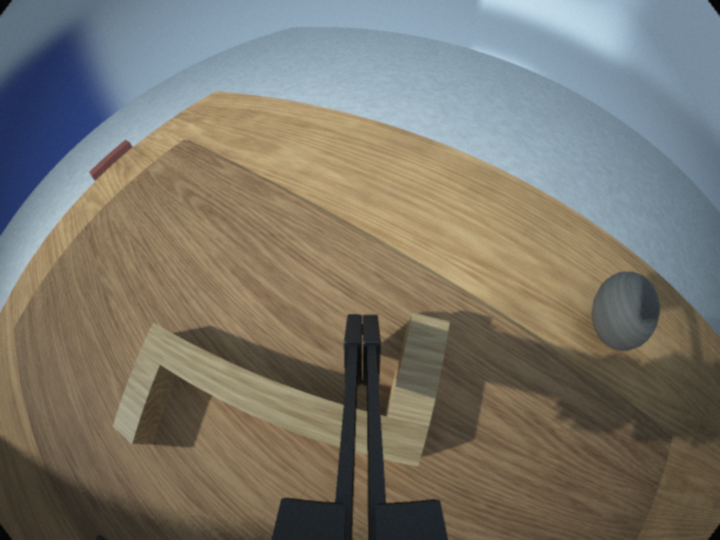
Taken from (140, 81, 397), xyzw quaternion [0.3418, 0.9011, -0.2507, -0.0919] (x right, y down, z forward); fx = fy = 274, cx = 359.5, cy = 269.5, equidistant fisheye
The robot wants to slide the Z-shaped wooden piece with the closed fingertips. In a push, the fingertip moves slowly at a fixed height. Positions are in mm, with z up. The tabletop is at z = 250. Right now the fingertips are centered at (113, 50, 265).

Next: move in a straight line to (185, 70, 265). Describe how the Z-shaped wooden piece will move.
It slides, and turns clockwise by about 30° (seen from above).

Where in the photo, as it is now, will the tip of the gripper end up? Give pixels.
(274, 455)

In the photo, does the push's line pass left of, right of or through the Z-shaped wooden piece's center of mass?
Right of it
